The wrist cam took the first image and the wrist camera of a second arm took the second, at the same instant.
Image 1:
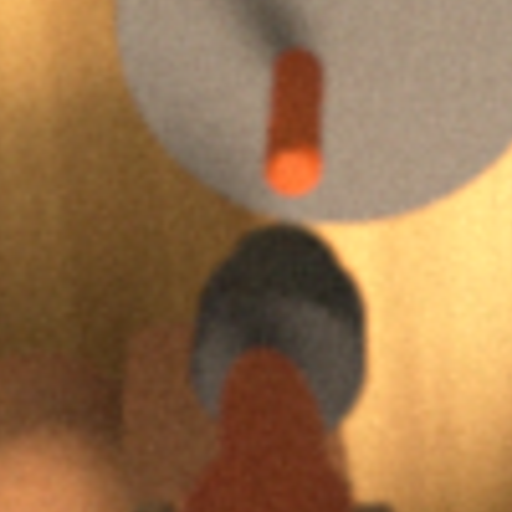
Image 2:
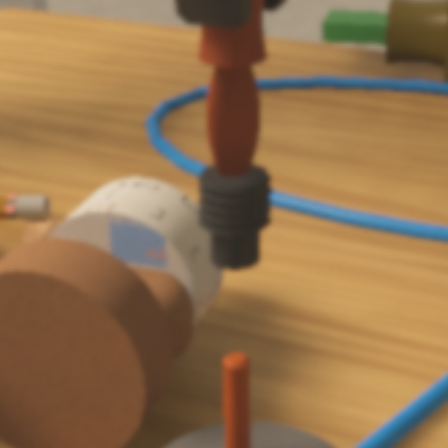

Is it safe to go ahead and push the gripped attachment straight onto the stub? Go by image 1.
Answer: Yes. It's lined up and straight, so guide it straight on.
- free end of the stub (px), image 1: (291, 171)
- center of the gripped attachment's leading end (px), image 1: (285, 273)
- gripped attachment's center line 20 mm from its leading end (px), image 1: (278, 379)
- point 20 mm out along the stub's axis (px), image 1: (286, 260)
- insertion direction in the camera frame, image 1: [0.00, -0.32, 0.95]
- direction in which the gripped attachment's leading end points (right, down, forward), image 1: [0.00, -0.32, 0.95]
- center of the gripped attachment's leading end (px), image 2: (235, 260)
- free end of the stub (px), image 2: (236, 357)
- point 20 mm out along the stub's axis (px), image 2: (235, 272)
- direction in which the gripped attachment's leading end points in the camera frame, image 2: [0.02, 0.92, 0.39]
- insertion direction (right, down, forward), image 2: [0.02, 0.92, 0.39]
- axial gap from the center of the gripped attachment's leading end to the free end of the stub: 22.7 mm
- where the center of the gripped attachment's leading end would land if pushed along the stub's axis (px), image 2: (236, 357)
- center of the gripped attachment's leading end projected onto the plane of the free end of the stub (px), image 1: (291, 171)
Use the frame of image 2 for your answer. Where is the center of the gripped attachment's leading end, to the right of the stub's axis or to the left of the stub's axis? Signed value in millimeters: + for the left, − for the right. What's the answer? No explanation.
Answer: 0.0
